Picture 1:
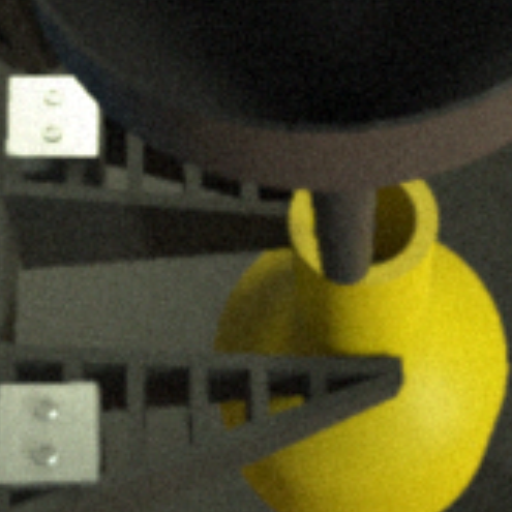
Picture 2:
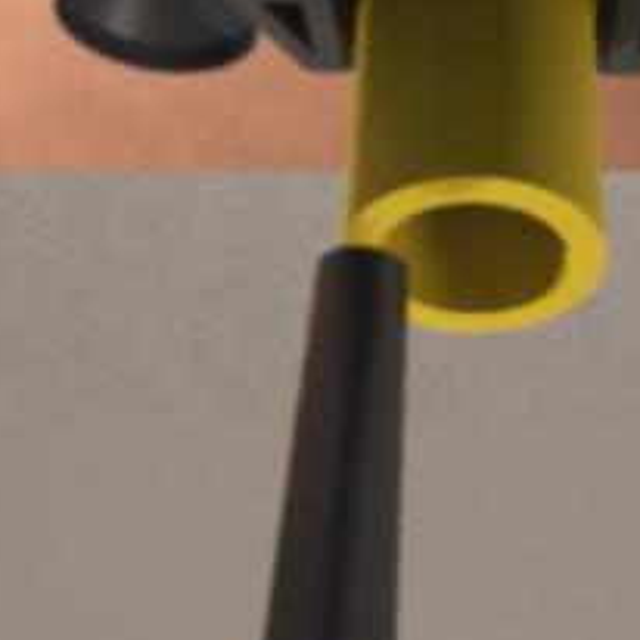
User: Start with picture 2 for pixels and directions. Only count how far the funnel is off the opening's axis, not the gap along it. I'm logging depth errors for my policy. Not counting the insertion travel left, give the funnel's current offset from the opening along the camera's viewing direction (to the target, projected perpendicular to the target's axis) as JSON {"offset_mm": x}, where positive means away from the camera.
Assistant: {"offset_mm": -3.4}
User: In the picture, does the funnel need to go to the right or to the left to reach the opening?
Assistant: It needs to go to the right.
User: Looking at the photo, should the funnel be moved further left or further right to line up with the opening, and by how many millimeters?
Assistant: Further right, 10.3 mm
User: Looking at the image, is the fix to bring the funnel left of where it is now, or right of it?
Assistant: The fix is to bring it right.
